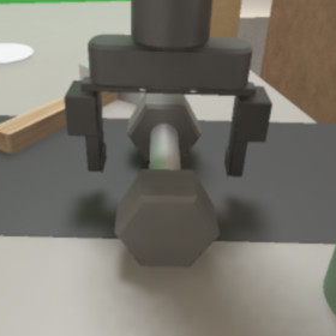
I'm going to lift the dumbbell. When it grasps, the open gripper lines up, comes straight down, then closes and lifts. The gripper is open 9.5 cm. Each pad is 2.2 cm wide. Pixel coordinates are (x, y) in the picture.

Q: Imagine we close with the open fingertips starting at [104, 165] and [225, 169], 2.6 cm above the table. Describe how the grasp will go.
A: It's held firmly, and lifts cleanly.
